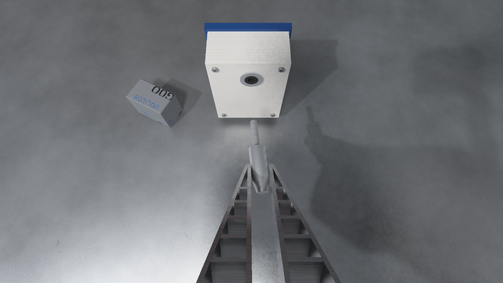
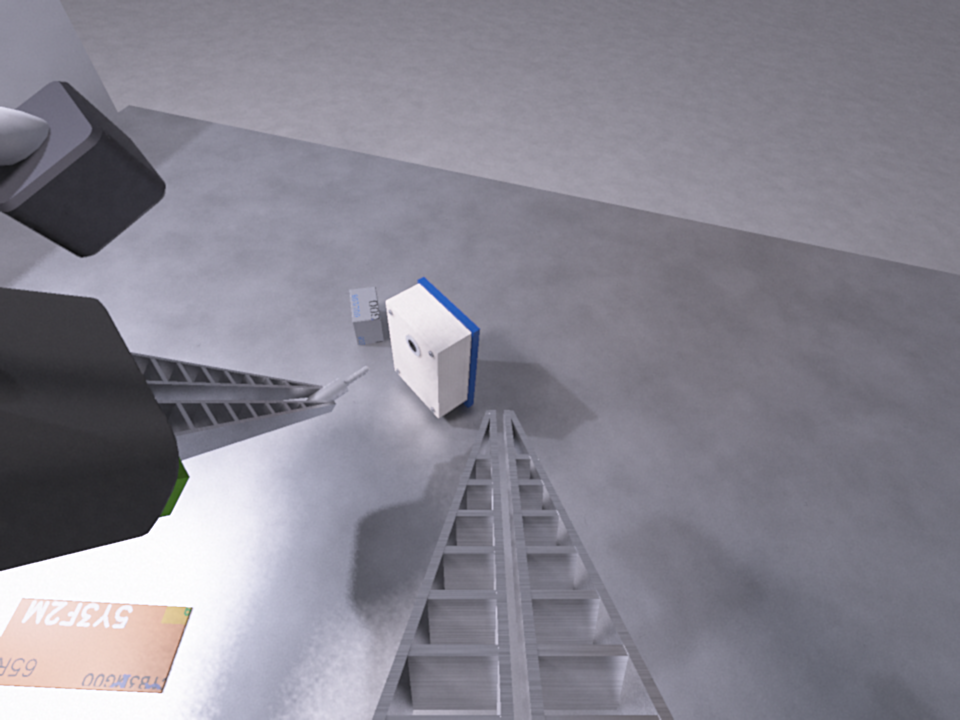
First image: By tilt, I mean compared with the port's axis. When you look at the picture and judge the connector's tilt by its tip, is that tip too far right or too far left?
The tip is too far left.

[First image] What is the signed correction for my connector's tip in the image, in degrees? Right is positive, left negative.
6.0°

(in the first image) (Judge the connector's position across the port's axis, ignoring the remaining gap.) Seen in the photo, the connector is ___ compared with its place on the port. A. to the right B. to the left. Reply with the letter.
A

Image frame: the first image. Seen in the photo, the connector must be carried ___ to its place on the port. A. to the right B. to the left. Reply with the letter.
B

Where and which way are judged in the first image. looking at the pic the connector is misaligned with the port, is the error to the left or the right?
to the right

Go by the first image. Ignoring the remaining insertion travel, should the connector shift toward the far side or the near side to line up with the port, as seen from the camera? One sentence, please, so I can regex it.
It should shift toward the far side.

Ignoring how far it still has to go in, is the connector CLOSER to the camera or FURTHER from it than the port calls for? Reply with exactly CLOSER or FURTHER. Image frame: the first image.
CLOSER

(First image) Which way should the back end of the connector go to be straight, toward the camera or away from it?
Away from the camera, by 2.9°.

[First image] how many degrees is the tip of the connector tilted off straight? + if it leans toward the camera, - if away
-2.9°
